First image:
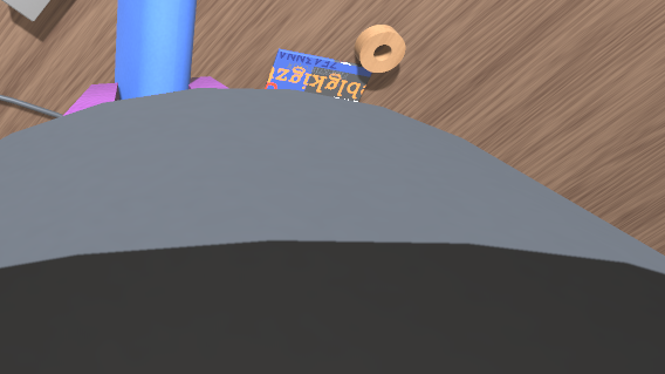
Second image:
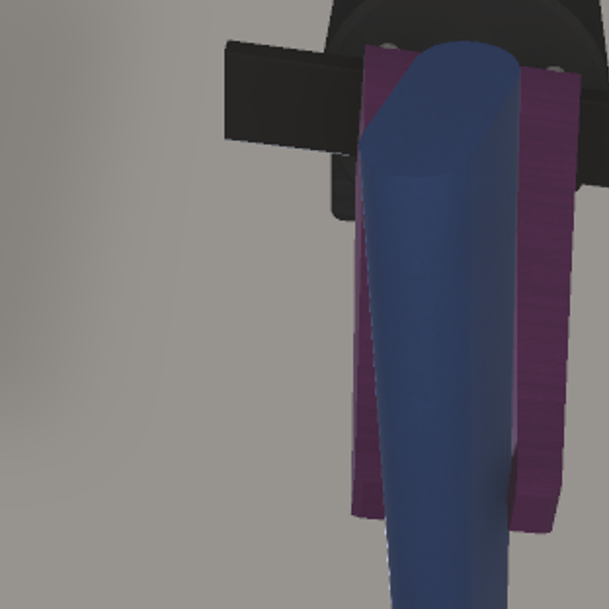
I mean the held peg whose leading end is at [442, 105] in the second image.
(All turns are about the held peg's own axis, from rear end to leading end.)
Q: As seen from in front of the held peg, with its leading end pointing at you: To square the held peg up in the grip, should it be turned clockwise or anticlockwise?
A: anticlockwise
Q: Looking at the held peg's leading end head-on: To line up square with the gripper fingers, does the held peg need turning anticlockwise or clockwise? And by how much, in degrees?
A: anticlockwise, 18 deg
